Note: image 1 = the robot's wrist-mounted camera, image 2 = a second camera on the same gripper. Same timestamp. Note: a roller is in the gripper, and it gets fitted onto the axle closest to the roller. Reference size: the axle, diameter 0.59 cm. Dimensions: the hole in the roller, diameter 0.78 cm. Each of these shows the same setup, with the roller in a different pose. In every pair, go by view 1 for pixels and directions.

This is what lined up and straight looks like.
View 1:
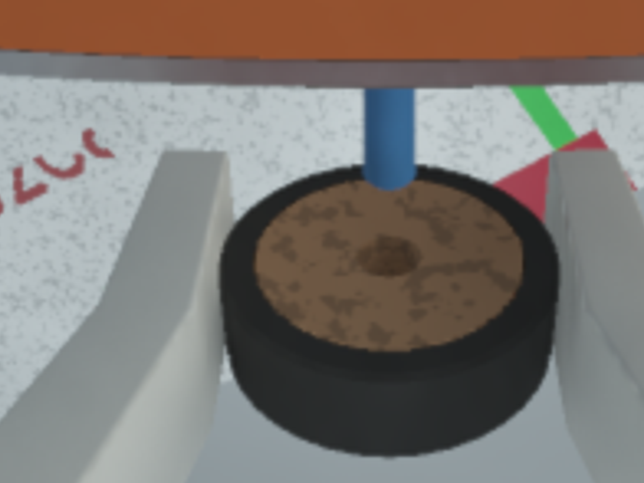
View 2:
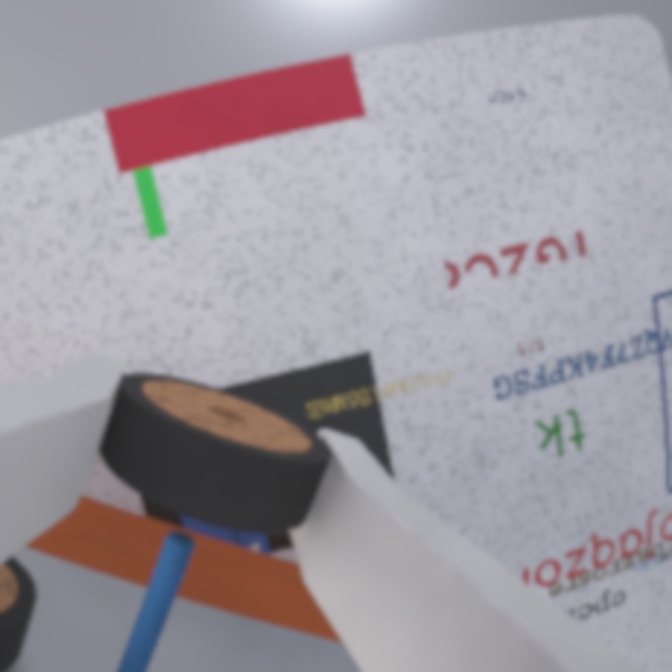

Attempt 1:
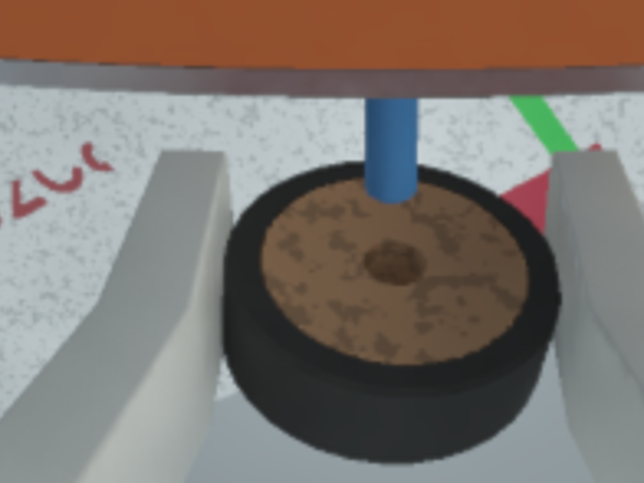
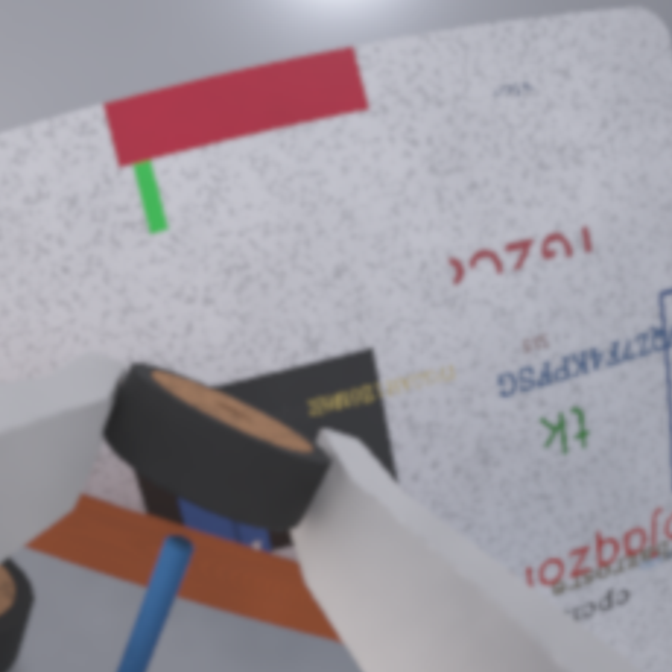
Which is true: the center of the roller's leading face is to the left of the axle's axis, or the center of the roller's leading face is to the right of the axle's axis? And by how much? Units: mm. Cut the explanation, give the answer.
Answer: right, 0.5 mm

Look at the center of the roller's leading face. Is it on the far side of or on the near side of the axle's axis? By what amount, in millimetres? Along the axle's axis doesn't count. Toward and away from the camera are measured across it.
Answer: far side, 2.2 mm

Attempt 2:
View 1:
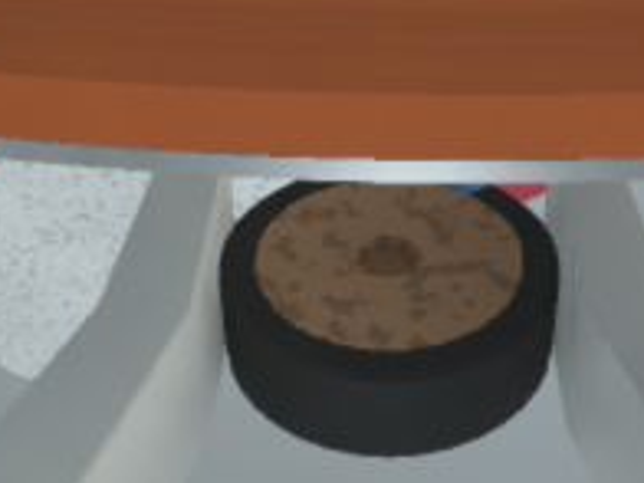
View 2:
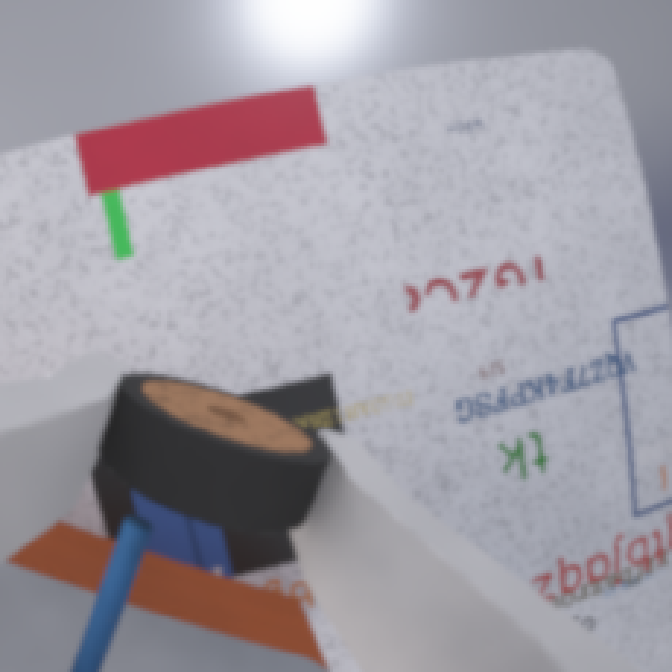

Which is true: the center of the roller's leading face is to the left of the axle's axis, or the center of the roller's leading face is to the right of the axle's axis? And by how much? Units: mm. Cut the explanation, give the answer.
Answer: left, 8.4 mm

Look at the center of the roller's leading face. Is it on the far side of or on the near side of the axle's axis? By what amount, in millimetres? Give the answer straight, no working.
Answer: near side, 2.1 mm

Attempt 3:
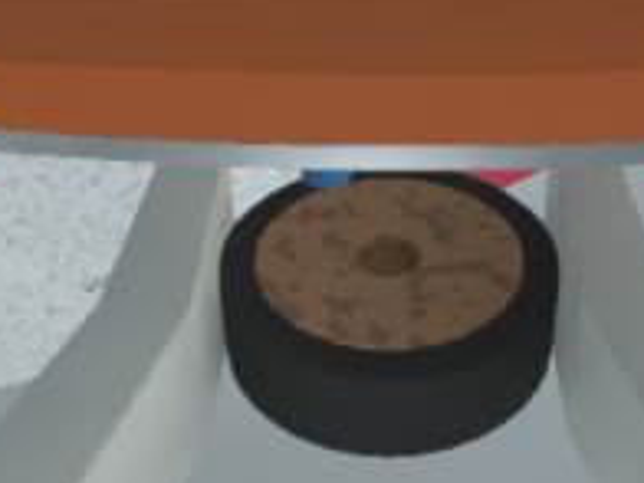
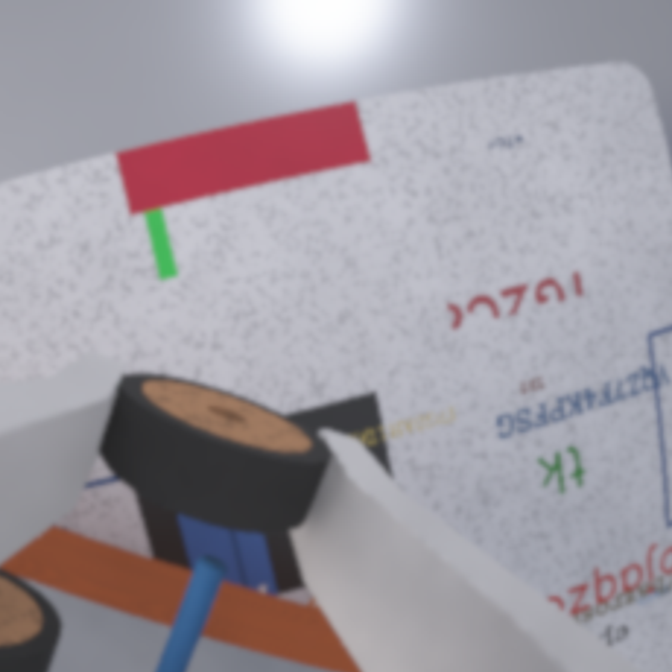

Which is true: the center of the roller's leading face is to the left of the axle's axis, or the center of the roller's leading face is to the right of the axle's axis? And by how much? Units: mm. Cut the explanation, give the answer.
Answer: right, 7.2 mm

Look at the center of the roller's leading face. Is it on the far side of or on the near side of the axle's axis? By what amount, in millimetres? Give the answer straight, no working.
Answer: far side, 0.7 mm

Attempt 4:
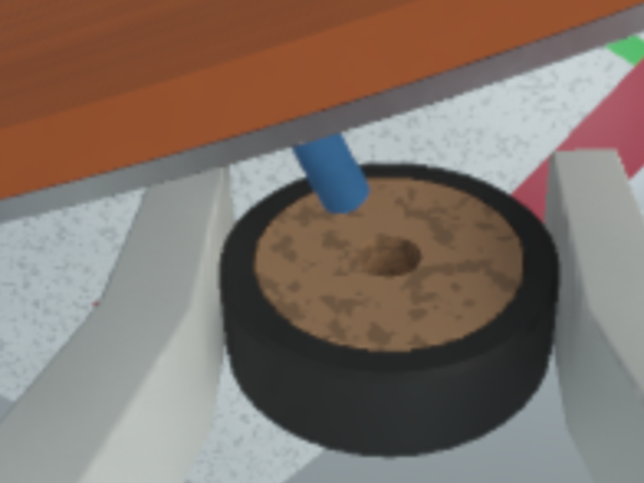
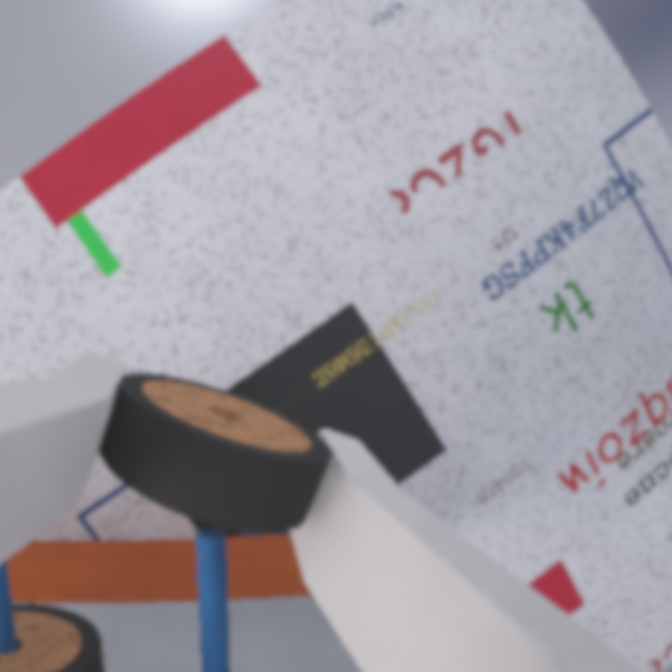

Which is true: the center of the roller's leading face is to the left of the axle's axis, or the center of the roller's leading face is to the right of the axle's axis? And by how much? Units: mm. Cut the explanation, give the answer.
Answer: right, 1.1 mm

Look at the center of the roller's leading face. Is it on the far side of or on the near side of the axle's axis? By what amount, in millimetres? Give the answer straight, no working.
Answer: near side, 0.6 mm
